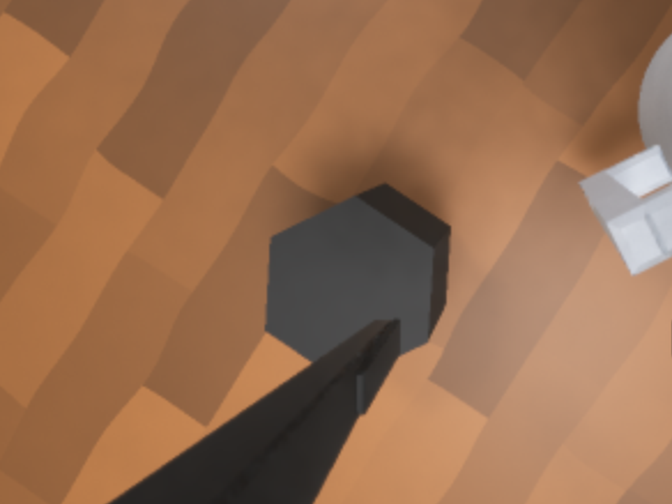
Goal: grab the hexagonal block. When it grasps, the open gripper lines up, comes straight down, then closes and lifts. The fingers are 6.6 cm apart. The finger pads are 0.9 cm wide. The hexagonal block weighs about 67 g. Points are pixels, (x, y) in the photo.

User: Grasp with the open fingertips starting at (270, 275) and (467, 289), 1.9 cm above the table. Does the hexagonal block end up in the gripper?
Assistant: Yes.
